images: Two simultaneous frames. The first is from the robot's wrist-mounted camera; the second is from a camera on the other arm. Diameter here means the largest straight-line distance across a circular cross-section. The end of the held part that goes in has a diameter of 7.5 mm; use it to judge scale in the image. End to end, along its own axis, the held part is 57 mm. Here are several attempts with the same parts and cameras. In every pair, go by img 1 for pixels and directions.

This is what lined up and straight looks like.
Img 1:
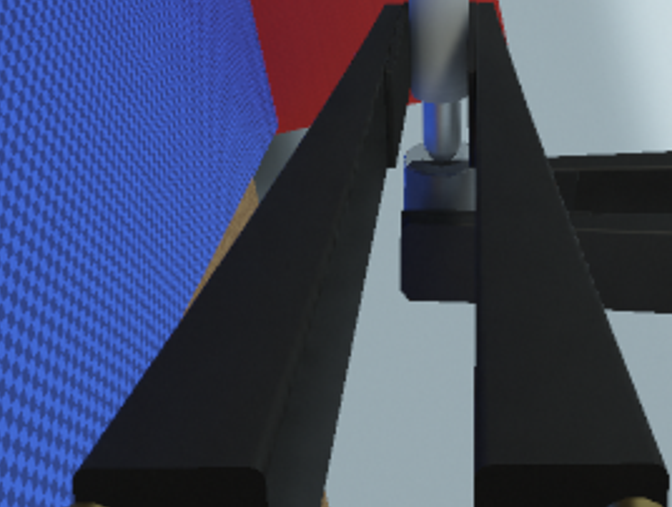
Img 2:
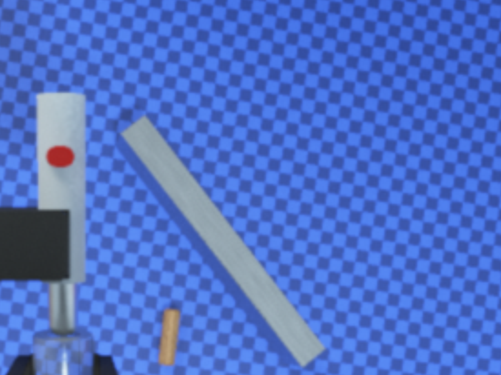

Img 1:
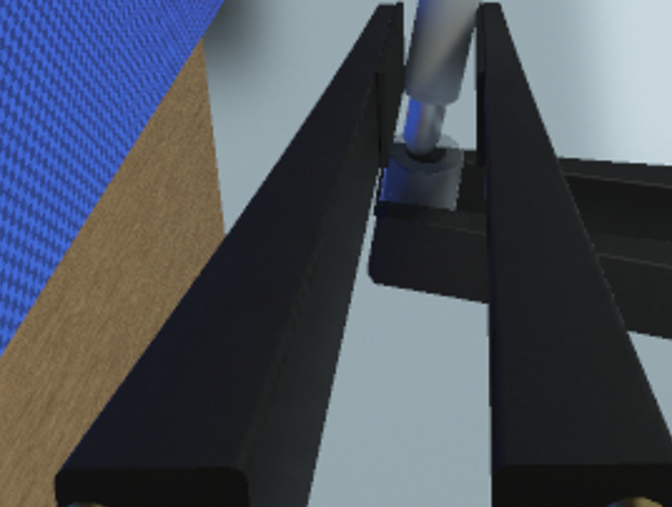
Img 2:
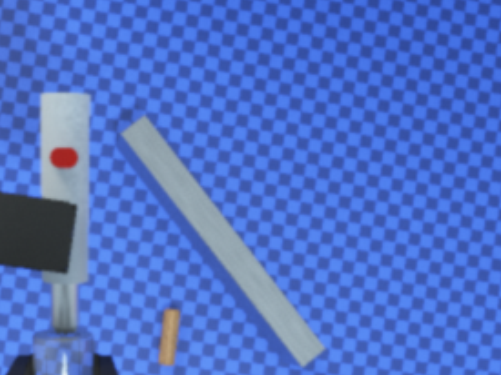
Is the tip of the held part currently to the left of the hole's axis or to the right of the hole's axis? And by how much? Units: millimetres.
left, 1.4 mm
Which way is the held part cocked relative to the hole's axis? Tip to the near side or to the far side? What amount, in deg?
near side, 1°
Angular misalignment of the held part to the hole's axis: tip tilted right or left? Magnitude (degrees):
left, 3°
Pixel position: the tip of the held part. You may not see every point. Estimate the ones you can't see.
(419, 147)
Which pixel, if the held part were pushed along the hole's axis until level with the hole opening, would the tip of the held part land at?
(418, 148)

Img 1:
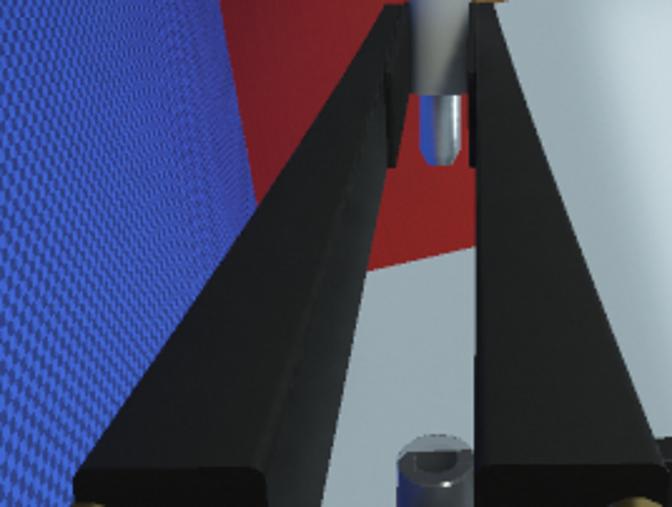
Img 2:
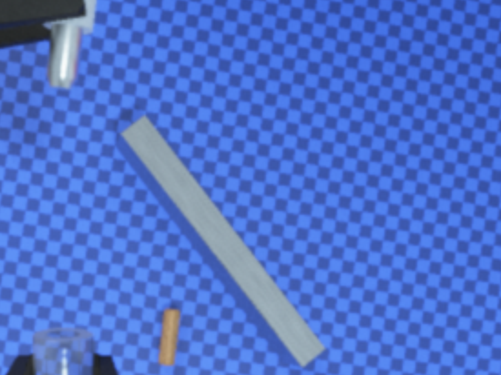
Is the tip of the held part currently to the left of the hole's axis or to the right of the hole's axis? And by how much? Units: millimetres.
right, 1.7 mm
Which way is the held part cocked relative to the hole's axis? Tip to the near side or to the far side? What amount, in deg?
near side, 8°
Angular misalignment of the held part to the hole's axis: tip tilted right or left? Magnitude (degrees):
left, 1°
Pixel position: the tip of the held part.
(440, 163)
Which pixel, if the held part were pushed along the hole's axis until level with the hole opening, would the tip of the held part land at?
(445, 457)

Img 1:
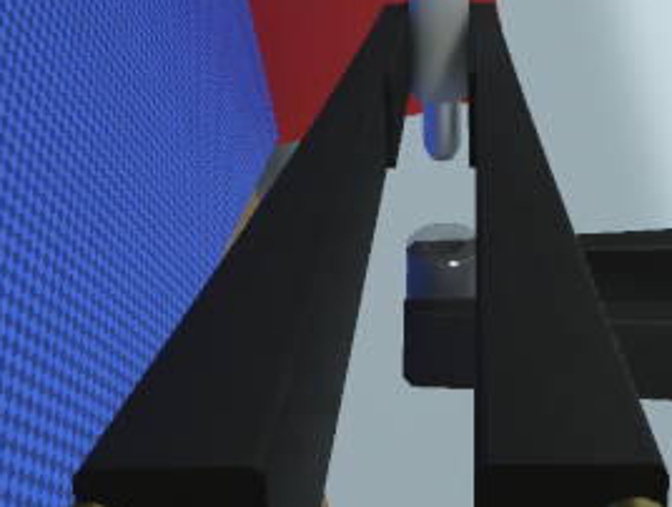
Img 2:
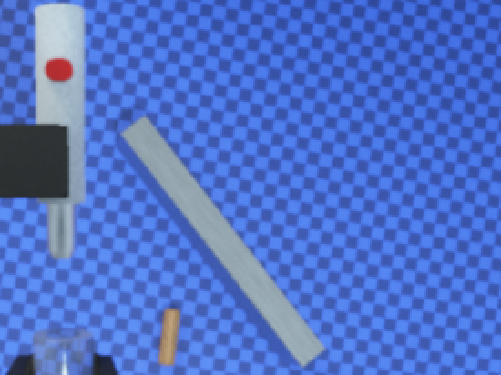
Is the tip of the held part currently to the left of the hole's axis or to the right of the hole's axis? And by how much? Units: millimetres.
right, 0.1 mm
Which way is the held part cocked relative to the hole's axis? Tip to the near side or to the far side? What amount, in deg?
0°
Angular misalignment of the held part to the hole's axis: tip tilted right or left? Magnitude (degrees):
0°
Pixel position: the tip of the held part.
(442, 155)
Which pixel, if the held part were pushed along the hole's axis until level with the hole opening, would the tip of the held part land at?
(444, 242)

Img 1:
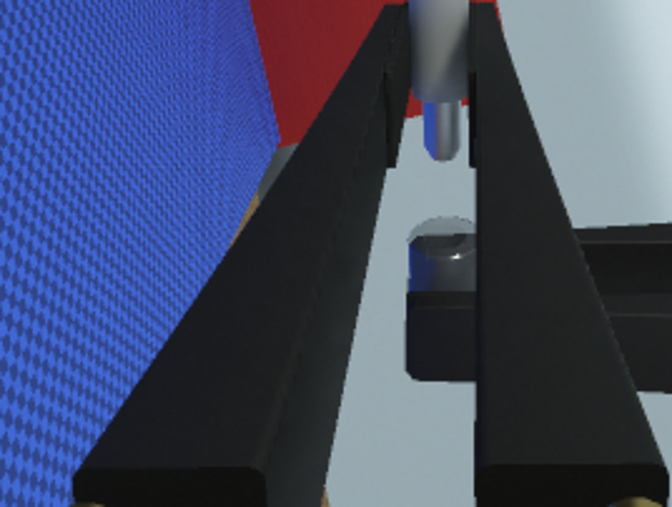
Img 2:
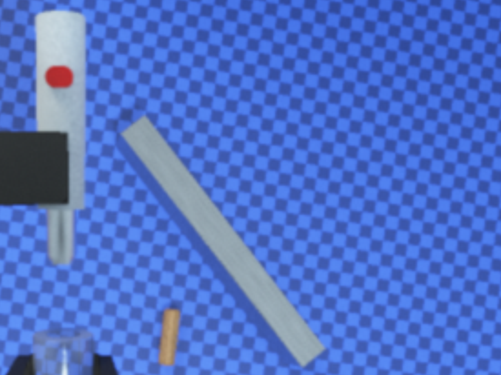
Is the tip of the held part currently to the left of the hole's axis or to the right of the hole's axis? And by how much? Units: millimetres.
left, 0.1 mm
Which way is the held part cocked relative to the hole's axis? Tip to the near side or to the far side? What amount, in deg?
0°
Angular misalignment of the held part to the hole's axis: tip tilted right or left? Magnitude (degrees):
0°
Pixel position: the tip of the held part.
(443, 155)
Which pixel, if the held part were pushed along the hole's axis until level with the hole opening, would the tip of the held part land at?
(445, 236)
